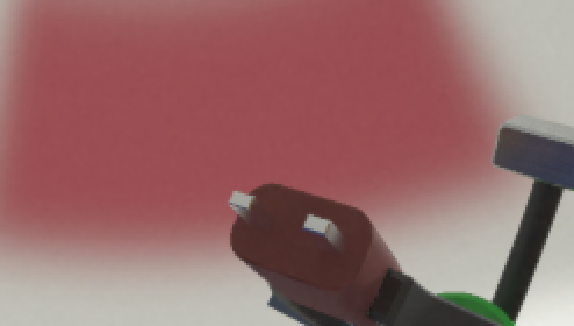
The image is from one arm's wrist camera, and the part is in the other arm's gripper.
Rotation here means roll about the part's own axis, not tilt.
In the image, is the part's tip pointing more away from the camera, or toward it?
toward

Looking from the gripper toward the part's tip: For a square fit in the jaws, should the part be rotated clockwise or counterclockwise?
counterclockwise

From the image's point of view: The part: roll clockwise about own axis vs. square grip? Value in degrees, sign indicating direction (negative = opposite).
-5
